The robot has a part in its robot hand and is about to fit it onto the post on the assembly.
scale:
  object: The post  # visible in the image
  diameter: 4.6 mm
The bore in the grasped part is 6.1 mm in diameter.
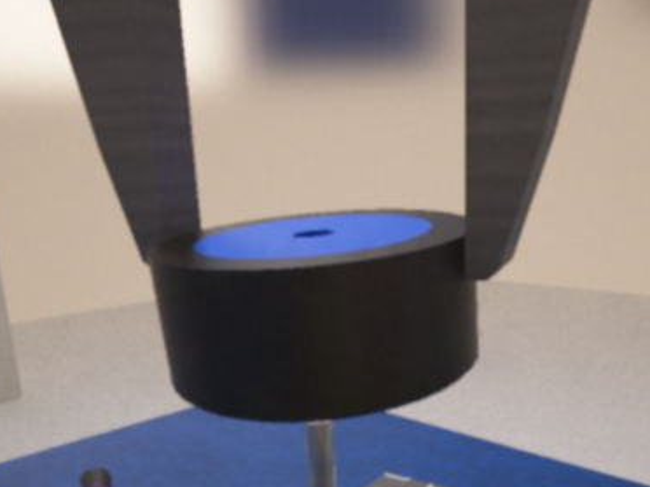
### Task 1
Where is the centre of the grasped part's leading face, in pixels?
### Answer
(326, 361)
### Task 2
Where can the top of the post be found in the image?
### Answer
(318, 419)
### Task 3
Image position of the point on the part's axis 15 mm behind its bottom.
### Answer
(316, 265)
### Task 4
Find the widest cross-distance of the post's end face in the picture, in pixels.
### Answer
28 px
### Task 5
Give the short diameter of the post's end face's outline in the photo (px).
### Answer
9 px
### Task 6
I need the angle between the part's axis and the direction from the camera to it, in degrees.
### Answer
71°
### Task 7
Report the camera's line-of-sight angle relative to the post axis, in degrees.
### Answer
70°
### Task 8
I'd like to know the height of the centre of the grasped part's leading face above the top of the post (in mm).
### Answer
10.4 mm
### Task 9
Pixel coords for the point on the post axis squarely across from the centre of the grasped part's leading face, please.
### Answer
(315, 357)
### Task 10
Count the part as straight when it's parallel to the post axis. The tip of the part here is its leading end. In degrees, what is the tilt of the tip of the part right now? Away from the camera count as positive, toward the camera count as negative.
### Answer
+4°
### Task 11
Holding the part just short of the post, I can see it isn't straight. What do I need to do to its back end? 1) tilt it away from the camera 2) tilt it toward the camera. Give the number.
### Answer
1
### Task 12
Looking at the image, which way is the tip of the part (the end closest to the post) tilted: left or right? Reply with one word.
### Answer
right
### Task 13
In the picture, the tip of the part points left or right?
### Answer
right
